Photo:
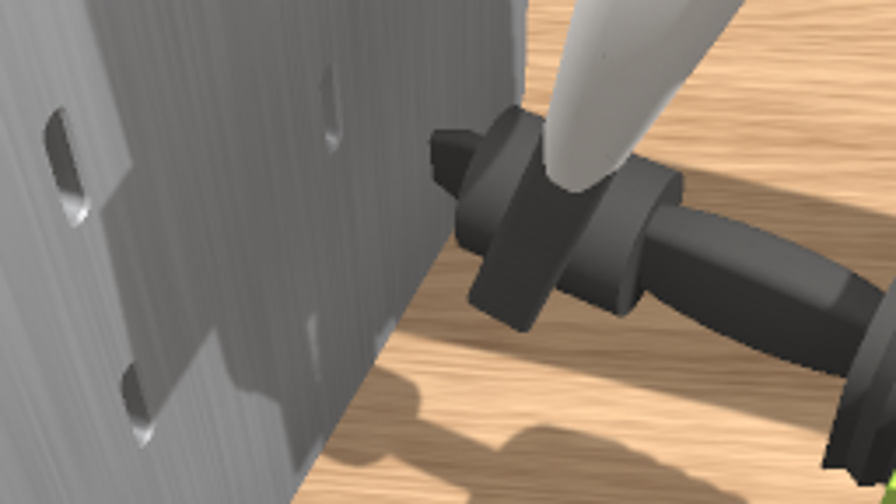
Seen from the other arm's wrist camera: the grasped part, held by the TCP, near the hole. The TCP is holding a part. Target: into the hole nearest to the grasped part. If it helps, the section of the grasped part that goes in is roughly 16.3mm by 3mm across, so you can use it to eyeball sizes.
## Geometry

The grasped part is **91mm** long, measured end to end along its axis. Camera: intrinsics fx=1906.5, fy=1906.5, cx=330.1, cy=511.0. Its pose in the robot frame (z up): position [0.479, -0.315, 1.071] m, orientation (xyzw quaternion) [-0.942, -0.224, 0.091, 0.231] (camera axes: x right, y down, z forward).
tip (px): (434, 155)
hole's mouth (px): (332, 108)
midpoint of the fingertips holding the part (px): (555, 213)
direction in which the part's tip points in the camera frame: [-0.86, -0.42, 0.29]
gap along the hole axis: 0.016 m
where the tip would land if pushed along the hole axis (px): (334, 119)
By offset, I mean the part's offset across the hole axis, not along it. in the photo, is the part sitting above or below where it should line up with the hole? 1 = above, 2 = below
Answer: 2
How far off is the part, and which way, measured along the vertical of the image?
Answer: 1 mm toward the bottom
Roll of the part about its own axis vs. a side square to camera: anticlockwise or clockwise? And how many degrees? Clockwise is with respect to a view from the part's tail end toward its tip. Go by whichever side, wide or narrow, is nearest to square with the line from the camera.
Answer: clockwise, 31°
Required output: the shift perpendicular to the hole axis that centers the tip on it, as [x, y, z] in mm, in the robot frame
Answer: [0.0, -0.2, 2.6]
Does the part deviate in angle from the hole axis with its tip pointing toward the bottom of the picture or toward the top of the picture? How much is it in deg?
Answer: up, 2°
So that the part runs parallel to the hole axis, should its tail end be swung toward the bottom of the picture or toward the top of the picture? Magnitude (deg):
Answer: up, 2°
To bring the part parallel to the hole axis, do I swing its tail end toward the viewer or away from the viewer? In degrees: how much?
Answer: away, 2°
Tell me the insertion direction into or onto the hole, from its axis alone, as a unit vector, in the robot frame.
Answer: [-1.00, 0.00, 0.00]
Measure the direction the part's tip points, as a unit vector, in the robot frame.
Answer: [-1.00, 0.05, 0.00]
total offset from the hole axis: 0.003 m
